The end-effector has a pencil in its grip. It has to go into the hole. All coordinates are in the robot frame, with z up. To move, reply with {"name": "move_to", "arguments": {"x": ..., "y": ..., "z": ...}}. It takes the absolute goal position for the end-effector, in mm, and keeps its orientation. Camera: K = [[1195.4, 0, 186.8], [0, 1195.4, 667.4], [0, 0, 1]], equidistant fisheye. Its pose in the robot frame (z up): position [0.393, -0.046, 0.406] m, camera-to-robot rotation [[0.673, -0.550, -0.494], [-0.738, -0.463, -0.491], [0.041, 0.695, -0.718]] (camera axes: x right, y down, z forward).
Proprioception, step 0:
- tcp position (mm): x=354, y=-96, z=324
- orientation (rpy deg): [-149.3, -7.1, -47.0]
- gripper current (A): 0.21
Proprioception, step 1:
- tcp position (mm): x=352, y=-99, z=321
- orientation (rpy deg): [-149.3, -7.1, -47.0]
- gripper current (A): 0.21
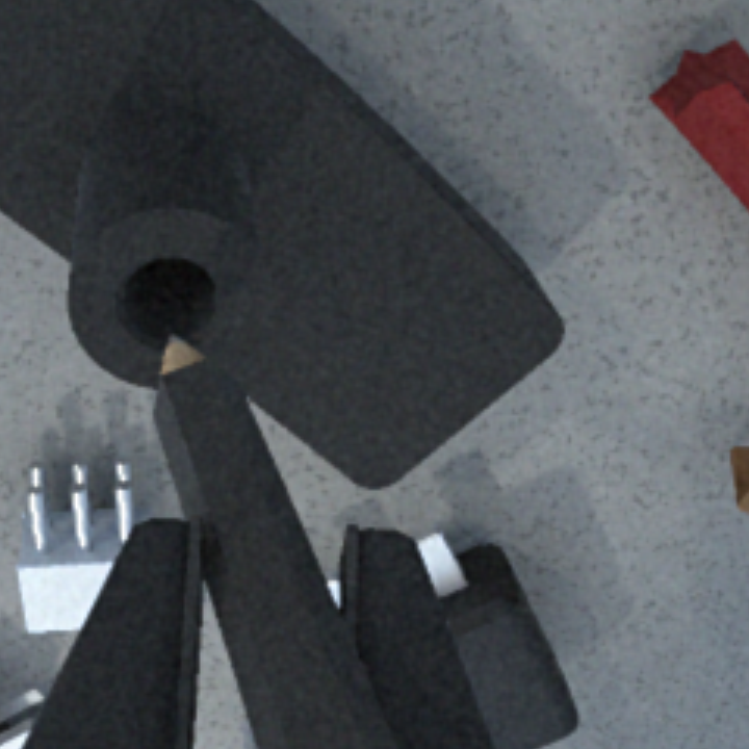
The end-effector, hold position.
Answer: {"name": "move_to", "arguments": {"x": 352, "y": -99, "z": 321}}
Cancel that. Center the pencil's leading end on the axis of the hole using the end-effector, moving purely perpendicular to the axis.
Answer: {"name": "move_to", "arguments": {"x": 355, "y": -96, "z": 321}}
